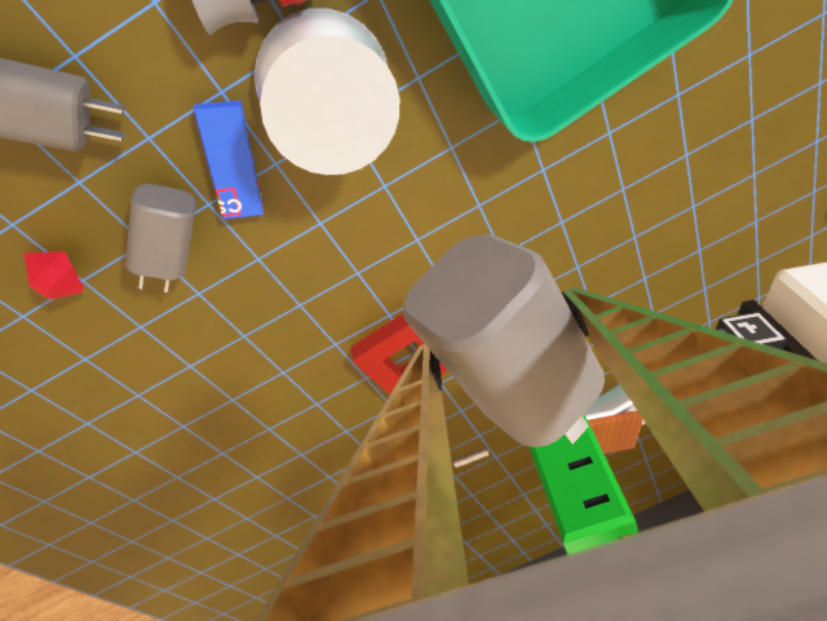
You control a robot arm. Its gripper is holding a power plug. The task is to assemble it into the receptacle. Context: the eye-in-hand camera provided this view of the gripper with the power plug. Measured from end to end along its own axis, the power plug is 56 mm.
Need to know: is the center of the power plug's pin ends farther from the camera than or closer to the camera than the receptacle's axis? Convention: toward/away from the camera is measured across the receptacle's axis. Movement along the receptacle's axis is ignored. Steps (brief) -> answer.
Tip at [561, 421], receptacle at [587, 481]
Gap along the axis ≈ 28.1 mm
Pushed straight in, it lands at [579, 474]
Its miss has a component of 9.4 px farther from the camera
Scale that way ≈ 3.17 px/mm
Offset = 9.4 / 3.17 = 3.0 mm
So: farther

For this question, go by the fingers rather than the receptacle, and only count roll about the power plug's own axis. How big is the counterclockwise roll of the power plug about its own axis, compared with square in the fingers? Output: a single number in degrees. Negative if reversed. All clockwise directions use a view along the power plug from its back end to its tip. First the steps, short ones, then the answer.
Across its tip, its midline runs from [553, 430] to [569, 413]
Square in the fingers, that would run from [550, 426] to [572, 416]
So it's rolled about 27° counterclockwise
So: +27

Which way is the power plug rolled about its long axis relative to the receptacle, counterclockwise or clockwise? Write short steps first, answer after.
Across its tip, its midline runs from [553, 430] to [569, 413]
Matched to the receptacle, that would run from [550, 426] to [572, 416]
So it's rolled about 27° counterclockwise
So: counterclockwise

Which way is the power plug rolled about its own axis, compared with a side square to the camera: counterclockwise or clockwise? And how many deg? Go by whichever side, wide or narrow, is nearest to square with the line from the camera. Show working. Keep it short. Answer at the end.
Across its tip, its midline runs from [553, 430] to [569, 413]
Square to the camera, that would run from [551, 428] to [571, 415]
So it's rolled about 17° counterclockwise
So: 17° counterclockwise
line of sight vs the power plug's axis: 35°
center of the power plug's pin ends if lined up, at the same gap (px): [570, 429]
